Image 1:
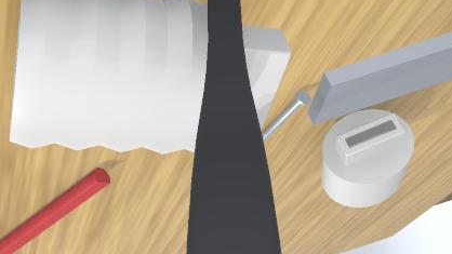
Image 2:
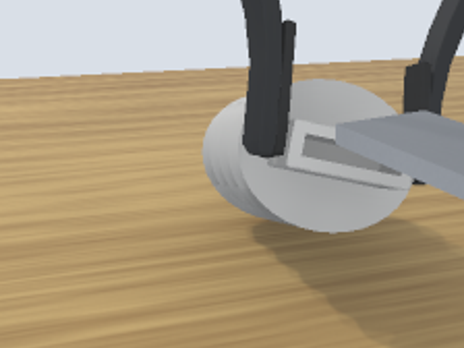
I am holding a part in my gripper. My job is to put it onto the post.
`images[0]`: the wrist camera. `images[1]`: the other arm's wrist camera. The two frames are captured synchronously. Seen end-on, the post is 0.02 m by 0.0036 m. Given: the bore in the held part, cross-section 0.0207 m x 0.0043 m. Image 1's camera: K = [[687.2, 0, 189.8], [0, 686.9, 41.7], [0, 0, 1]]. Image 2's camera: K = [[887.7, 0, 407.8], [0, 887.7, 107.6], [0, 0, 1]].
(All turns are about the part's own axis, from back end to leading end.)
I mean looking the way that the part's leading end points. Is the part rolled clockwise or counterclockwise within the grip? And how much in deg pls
counterclockwise, 2°
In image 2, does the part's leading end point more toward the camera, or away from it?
toward
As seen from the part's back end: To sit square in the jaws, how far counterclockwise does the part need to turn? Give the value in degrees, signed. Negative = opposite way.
-2
